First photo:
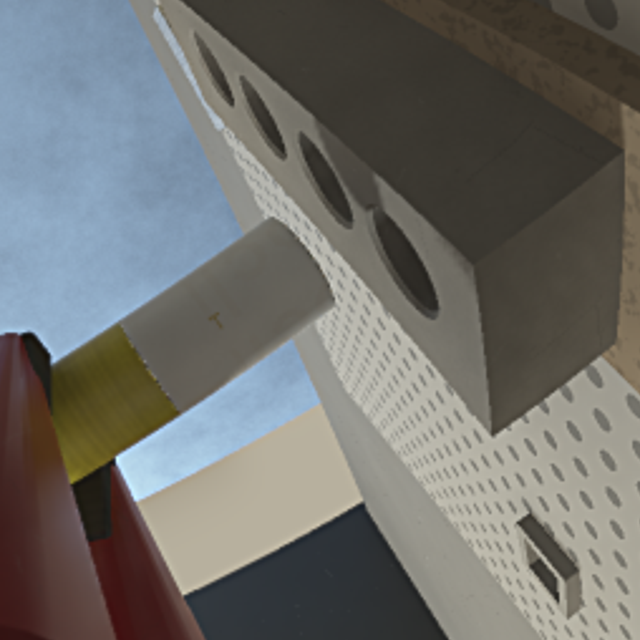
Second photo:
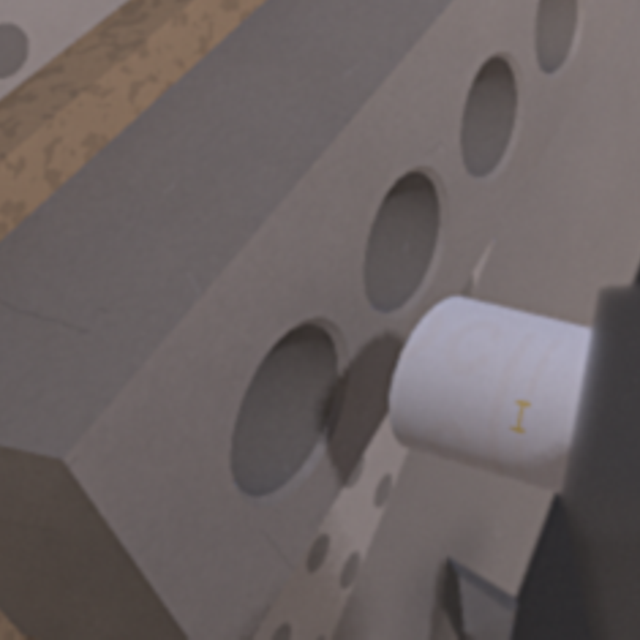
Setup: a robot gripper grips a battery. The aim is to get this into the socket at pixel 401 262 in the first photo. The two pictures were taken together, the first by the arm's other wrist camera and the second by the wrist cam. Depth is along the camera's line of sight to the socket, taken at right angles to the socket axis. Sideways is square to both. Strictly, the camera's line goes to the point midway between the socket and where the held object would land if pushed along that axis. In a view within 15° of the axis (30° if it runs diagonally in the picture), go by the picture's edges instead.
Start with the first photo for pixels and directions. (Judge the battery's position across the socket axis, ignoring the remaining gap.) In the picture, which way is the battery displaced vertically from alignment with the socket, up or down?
Up
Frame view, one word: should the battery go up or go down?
down
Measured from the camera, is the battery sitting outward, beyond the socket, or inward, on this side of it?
Outward
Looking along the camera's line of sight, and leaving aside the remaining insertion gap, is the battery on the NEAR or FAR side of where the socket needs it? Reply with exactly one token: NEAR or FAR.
FAR
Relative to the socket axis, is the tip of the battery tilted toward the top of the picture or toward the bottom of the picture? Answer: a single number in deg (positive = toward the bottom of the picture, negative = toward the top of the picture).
-6
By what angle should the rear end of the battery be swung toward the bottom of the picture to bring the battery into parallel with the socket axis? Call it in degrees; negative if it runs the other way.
-6
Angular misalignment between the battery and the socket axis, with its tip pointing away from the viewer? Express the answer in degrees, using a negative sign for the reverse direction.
2
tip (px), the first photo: [303, 260]
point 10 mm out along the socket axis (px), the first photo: [333, 305]
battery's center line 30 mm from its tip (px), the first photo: [104, 397]
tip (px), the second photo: [434, 370]
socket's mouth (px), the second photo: [294, 409]
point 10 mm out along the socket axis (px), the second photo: [391, 429]
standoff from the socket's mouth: 9.8 mm
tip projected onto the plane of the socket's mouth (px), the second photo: [344, 353]
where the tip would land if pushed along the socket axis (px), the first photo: [367, 221]
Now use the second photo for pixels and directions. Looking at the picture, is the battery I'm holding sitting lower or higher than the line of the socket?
higher
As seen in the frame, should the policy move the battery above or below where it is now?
Below
